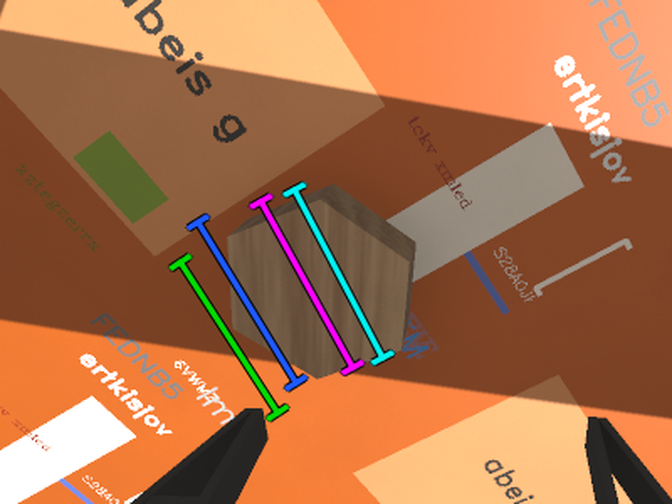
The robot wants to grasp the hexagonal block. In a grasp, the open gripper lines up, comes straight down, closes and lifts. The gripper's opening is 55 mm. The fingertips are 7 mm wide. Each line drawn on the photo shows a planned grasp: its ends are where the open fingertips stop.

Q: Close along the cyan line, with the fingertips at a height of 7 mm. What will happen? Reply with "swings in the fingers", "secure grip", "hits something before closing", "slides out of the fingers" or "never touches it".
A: secure grip
